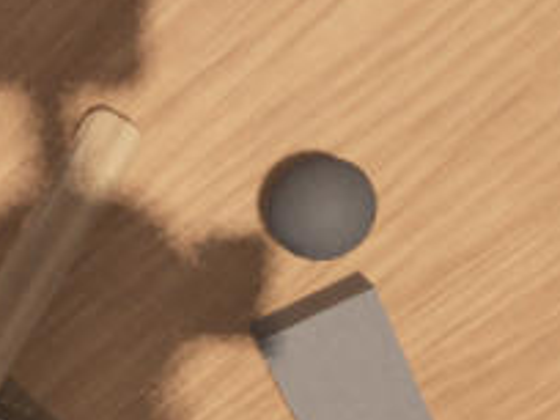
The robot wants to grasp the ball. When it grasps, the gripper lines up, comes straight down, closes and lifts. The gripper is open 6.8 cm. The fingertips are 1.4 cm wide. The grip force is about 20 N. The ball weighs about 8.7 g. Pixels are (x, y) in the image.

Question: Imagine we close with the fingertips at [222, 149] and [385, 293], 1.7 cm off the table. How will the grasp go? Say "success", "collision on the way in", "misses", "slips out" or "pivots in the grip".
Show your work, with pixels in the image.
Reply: Way in: clear.
The fingers overlap it by 1.3 cm from their tips.
Width at the pads: 2.9 cm
Once gripped, the pads press on it about 10° from head-on.
Weight: about 8.7 g
Center of mass: [320, 208], 0.6 cm horizontally from the middle of where it's gripped
The pads can hold that.
Answer: success
